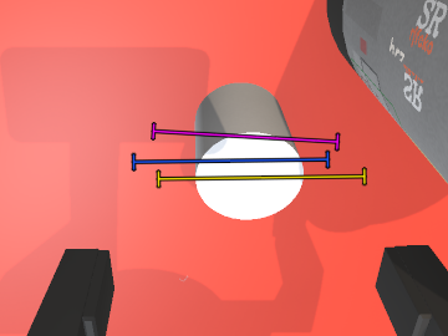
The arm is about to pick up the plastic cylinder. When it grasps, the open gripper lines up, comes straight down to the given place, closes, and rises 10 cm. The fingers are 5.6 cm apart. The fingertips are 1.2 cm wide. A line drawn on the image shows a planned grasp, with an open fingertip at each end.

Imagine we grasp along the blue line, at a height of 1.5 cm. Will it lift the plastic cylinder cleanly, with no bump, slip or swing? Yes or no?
Yes
